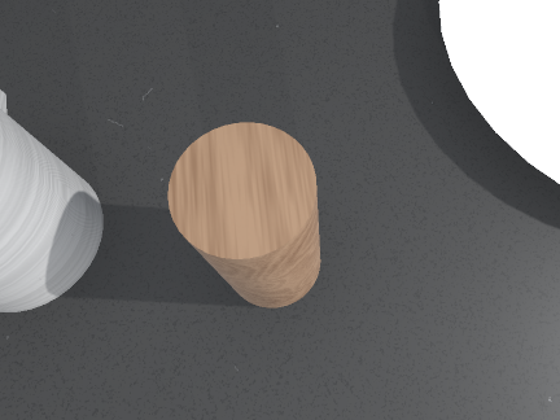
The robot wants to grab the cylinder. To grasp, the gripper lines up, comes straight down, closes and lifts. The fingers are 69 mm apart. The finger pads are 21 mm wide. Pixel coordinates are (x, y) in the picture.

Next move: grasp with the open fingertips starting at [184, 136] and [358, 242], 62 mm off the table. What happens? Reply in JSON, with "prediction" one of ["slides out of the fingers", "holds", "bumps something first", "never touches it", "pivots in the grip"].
{"prediction": "holds"}
